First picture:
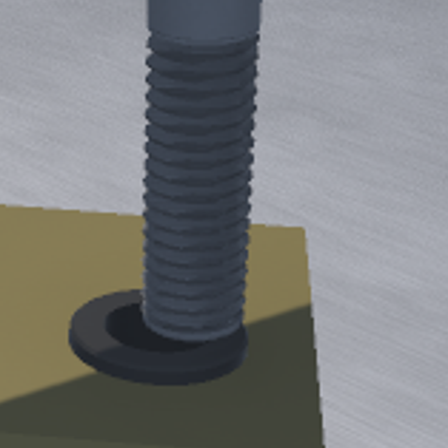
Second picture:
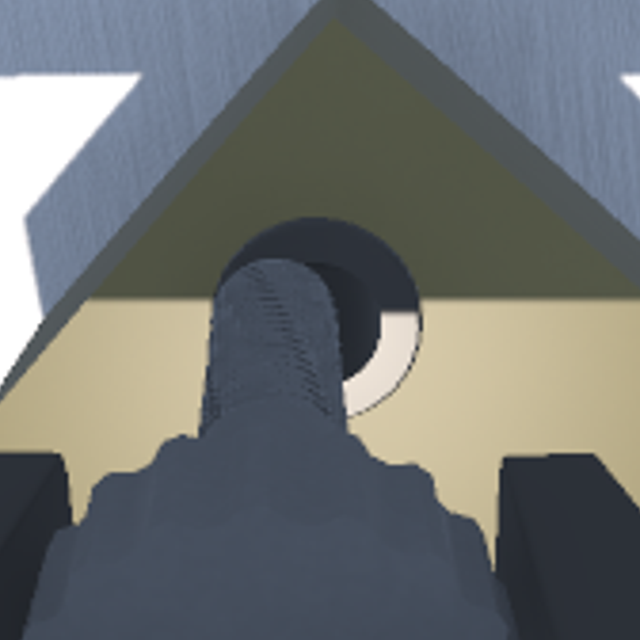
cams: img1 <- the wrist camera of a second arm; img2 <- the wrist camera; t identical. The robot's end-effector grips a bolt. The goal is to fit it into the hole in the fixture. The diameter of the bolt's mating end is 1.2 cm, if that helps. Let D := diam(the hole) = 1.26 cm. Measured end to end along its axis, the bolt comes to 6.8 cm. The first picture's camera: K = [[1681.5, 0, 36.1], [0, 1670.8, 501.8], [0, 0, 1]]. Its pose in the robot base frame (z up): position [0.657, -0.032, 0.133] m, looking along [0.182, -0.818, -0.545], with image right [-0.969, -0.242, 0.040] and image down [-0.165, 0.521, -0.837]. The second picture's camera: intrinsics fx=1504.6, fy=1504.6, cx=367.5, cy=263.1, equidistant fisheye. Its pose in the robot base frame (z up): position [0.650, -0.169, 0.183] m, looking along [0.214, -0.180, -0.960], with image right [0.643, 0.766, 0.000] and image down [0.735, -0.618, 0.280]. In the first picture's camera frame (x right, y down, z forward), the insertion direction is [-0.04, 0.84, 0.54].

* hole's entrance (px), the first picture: (159, 326)
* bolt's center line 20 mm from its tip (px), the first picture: (198, 153)
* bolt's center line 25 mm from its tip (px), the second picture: (273, 421)
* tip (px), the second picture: (274, 315)
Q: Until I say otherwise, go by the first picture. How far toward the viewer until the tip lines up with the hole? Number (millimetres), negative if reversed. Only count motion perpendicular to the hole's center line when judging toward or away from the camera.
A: 1.7
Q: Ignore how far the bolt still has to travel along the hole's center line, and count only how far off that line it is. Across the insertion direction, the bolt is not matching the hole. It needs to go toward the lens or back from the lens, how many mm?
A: Toward the lens, 1.7 mm.
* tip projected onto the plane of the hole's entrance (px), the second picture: (275, 313)
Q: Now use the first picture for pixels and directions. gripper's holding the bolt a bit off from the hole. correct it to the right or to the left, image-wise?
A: to the left
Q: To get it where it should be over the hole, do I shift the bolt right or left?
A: left
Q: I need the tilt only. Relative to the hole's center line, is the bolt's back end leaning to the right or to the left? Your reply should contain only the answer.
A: left
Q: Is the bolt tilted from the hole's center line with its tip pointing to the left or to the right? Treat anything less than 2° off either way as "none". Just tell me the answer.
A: right
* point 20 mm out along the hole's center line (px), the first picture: (174, 160)
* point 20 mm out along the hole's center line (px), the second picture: (308, 402)
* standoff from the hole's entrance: 0.5 mm
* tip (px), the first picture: (192, 319)
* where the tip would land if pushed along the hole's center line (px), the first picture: (192, 322)
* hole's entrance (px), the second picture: (315, 326)
